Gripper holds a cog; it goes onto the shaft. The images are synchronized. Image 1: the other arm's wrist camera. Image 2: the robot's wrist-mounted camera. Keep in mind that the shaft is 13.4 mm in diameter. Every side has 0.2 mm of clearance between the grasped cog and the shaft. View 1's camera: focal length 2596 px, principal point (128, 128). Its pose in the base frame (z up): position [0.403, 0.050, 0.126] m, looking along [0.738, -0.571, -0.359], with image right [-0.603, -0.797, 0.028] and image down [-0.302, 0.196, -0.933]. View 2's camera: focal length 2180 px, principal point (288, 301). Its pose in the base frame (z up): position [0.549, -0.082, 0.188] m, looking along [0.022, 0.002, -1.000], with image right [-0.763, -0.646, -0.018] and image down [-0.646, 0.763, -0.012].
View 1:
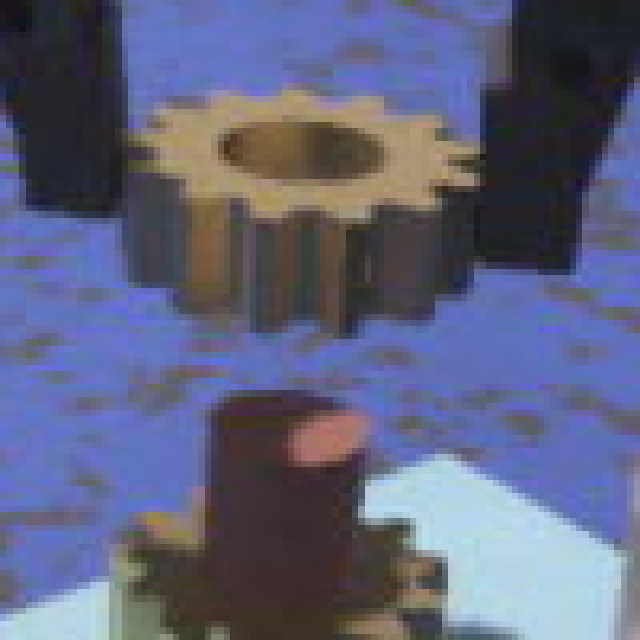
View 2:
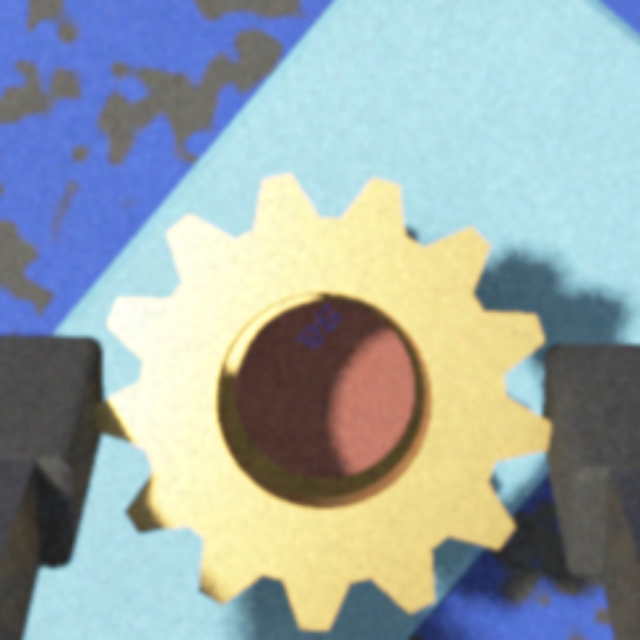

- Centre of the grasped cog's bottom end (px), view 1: (296, 261)
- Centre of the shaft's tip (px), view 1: (287, 425)
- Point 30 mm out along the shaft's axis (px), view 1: (306, 86)
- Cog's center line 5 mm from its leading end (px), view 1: (299, 204)
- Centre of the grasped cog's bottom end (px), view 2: (323, 395)
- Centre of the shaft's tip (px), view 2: (324, 388)
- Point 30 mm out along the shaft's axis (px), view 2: (323, 402)
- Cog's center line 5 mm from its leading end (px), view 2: (323, 398)
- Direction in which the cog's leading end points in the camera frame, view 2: [0.02, 0.01, 1.00]
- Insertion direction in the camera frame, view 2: [0.02, 0.01, 1.00]
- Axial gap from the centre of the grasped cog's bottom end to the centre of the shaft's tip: 15 mm
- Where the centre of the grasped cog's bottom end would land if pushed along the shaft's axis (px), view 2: (323, 389)
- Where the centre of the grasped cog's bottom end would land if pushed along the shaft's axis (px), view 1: (287, 426)

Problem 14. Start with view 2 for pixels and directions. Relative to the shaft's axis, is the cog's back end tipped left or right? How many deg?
0°
